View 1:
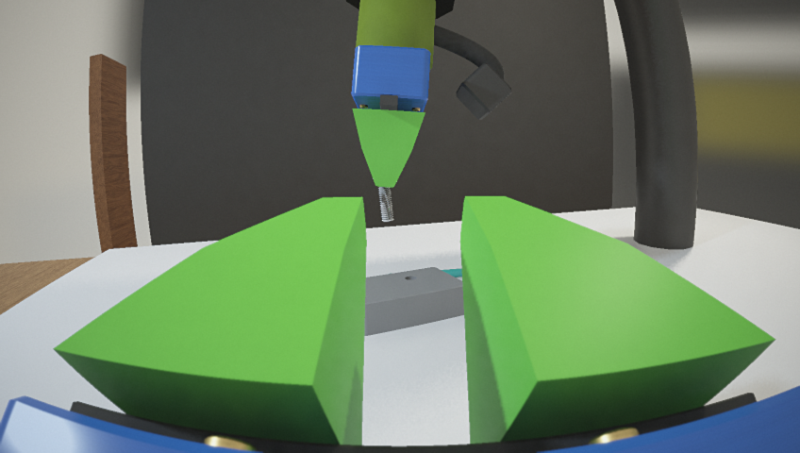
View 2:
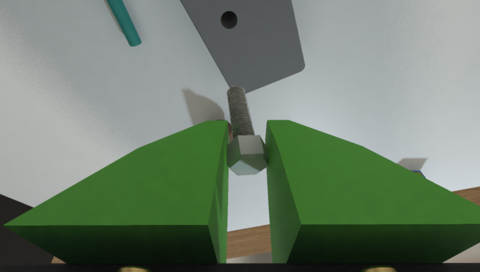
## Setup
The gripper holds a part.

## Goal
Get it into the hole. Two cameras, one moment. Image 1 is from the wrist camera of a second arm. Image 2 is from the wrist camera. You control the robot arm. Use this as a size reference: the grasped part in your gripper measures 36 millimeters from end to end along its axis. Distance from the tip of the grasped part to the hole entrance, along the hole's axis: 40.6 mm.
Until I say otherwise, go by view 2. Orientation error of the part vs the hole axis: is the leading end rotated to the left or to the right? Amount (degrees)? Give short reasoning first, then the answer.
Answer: Leading end at (235, 92)
30 mm back along its center line: (246, 151)
If it were straight, that would be at (242, 148)
The difference has a component of 3.4 px to the right
At about 3.0 px/mm, that's 3.4 / 3.0 = 1.1 mm
Its back end leans asin(1.1 / 30) = 2° that way, so its leading end points to the left
Final answer: 2° left

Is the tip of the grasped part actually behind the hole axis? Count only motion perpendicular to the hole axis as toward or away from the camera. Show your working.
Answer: View 2: leading end at (235, 92), hole at (229, 20)
View 1: leading end at (387, 220), hole at (410, 278)
Let g be the gap along the axis, d the offset away from view 2's camera, and s the offset to the right in view 2
s ≈ -1.2 mm
In view 2 it looks 26.9 mm out along the axis: 0.34 g + 0.94 d + 0.01 s = 26.9
In view 1 it looks 38.5 mm out along the axis: 0.95 g - 0.04 d - 0.31 s = 38.5
Solving: g = 40.7 mm, d = 13.9 mm
Final answer: Yes

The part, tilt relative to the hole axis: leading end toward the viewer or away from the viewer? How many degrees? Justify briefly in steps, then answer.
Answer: Leading end at (235, 92)
30 mm back along its center line: (246, 151)
If it were straight, that would be at (242, 148)
The difference has a component of 3.9 px away from the viewer
At about 1.85 px/mm, that's 3.9 / 1.85 = 2.1 mm
Its back end leans asin(2.1 / 30) = 4° that way, so its leading end points toward the viewer
Final answer: 4° toward
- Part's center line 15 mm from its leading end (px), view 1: (385, 197)
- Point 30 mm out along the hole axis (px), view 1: (409, 235)
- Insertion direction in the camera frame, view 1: [0.03, 0.98, 0.18]
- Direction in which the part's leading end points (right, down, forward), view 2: [-0.13, -0.78, 0.61]
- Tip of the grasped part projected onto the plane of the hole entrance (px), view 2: (230, 47)
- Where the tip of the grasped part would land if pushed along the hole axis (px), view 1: (390, 278)
